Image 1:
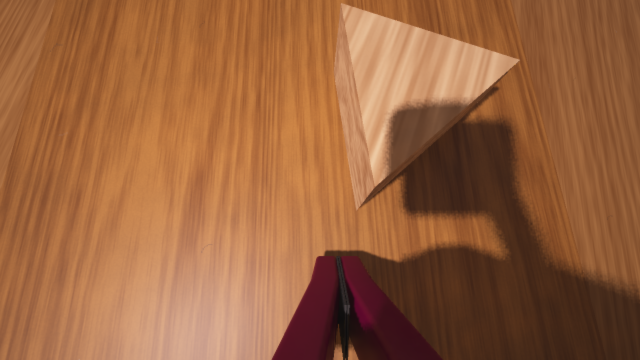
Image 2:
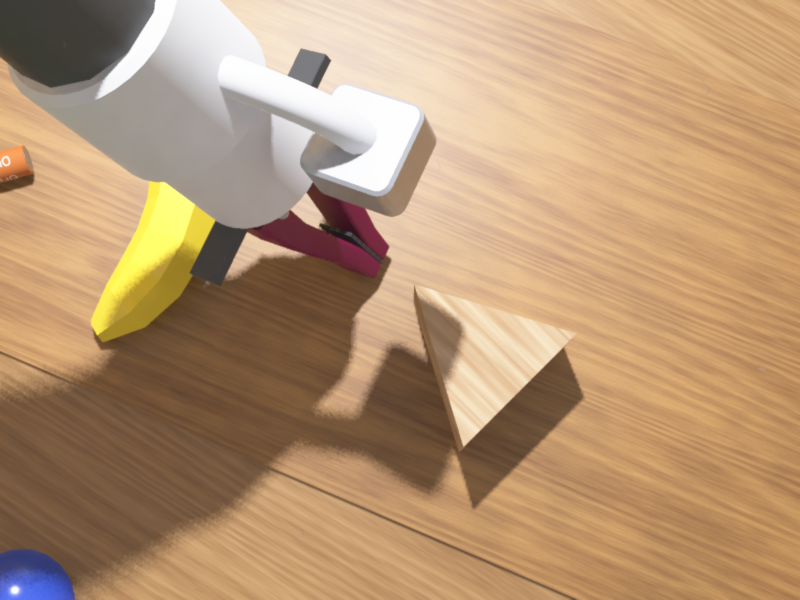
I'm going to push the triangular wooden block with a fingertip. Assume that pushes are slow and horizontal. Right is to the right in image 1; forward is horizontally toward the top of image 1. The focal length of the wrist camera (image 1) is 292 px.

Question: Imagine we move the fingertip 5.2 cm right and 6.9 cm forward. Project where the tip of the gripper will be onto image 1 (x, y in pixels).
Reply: (442, 127)

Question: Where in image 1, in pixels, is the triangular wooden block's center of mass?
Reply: (396, 107)

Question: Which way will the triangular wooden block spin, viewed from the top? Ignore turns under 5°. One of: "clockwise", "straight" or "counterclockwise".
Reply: counterclockwise
